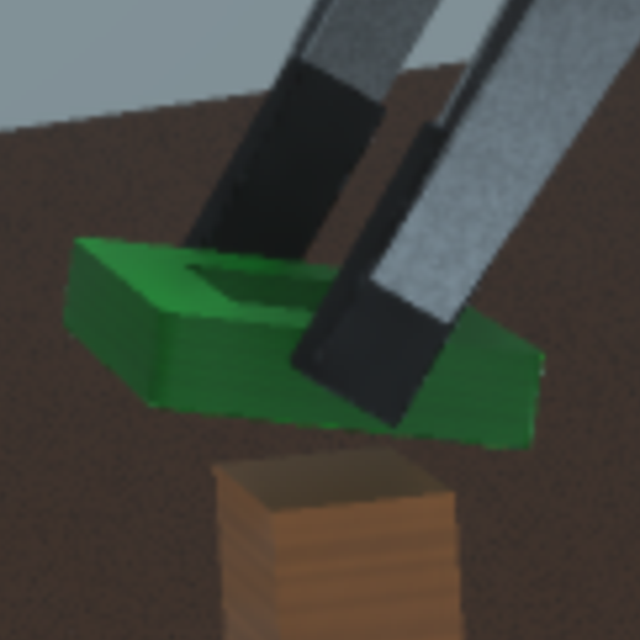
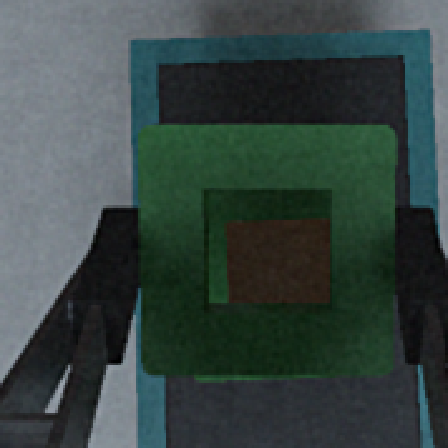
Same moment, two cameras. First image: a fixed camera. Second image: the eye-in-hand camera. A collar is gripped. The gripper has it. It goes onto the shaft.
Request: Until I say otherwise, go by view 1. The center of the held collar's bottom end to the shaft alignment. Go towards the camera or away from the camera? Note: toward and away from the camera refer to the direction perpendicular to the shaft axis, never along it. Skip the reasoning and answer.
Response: away
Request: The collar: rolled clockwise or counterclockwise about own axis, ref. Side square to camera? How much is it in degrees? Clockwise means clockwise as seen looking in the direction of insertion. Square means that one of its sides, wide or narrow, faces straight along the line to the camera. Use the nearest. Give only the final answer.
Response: counterclockwise, 18°
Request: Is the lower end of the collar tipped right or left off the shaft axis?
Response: left
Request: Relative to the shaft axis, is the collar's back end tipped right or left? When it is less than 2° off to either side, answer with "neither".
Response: right
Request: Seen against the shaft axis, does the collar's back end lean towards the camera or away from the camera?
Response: away
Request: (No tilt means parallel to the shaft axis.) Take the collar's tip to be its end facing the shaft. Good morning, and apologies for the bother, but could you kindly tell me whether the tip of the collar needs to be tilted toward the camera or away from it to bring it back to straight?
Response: Away
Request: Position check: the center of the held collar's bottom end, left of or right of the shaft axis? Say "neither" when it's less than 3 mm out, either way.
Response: left
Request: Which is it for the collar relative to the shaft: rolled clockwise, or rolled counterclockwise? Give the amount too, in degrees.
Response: clockwise, 2°
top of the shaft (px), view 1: (332, 478)
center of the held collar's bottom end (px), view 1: (287, 384)
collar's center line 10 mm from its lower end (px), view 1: (298, 302)
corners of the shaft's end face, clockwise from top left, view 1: (214, 464), (388, 445), (454, 492), (272, 512)
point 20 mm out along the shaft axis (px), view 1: (322, 315)
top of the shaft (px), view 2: (282, 275)
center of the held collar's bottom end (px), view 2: (268, 244)
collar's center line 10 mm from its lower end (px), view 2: (267, 251)
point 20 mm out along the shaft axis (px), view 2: (280, 271)
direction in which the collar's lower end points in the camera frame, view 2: [0.00, -0.11, 0.99]
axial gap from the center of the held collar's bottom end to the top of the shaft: 13 mm
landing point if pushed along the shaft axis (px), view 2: (270, 248)
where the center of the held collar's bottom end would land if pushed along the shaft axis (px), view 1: (293, 487)
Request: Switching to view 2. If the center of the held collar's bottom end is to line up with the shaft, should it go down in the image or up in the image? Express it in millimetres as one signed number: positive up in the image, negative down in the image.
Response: -6
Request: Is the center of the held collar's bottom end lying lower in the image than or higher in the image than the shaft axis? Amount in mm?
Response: higher, 6 mm
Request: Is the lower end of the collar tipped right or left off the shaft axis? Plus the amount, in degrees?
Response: 0°
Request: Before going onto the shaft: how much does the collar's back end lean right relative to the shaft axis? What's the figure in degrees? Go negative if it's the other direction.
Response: 0
